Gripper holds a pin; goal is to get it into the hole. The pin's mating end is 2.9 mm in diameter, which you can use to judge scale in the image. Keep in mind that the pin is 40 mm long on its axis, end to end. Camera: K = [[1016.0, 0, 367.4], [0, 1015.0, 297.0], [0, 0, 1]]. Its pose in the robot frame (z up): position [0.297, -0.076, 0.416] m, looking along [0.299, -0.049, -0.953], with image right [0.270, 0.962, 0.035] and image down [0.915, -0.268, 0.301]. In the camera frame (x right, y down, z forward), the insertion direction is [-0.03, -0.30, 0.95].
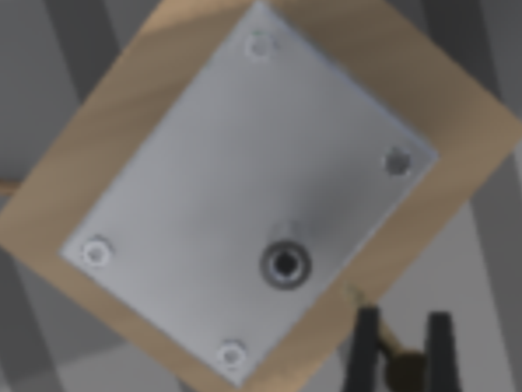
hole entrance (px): x=285, y=265
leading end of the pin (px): x=345, y=282
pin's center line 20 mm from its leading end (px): x=373, y=322
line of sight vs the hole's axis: 16°
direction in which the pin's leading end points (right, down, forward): [-0.22, -0.30, 0.93]
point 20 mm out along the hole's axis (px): x=279, y=302
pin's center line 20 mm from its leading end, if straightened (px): x=347, y=323
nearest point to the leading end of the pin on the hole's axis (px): x=284, y=274

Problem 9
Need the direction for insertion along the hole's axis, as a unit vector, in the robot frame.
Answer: [0.00, 0.00, -1.00]

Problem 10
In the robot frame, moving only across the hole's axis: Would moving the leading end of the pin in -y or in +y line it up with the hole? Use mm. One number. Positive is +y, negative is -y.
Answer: -9

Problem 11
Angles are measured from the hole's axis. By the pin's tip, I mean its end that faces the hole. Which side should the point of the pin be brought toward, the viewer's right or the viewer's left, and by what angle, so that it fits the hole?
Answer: The viewer's right, 11°

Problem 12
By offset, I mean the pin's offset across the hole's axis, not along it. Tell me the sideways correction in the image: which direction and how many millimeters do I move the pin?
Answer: Left, 10 mm

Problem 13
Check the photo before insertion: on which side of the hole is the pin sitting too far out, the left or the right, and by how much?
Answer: The right, 10 mm

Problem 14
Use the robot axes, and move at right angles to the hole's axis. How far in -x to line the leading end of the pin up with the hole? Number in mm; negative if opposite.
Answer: 4

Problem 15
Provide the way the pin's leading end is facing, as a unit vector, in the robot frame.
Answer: [-0.05, -0.18, -0.98]
